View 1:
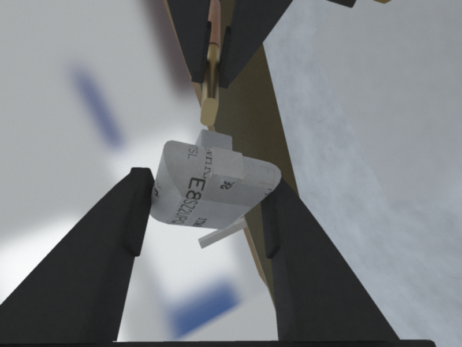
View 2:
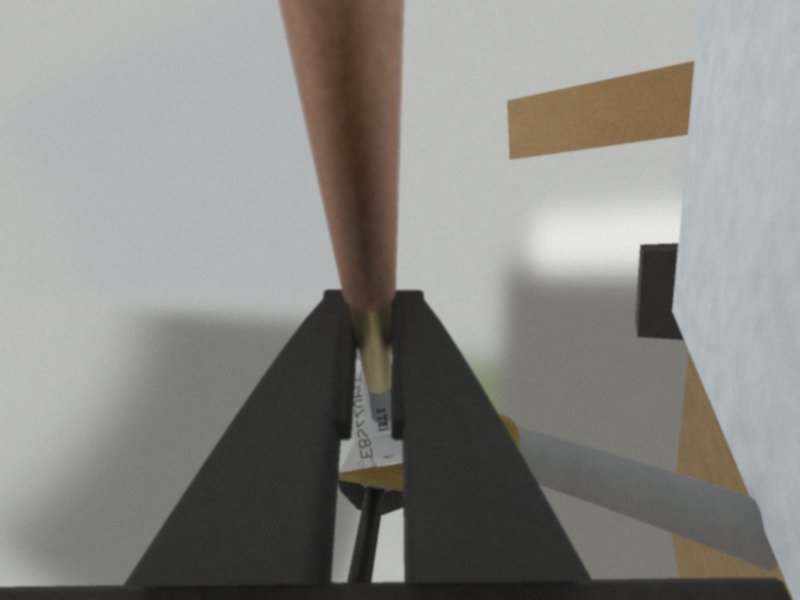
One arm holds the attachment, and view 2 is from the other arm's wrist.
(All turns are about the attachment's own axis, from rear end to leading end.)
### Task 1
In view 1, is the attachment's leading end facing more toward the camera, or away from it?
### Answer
away

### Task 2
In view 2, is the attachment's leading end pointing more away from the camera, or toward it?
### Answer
toward

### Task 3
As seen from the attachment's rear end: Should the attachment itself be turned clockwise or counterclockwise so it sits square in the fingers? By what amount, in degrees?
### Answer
counterclockwise, 19°
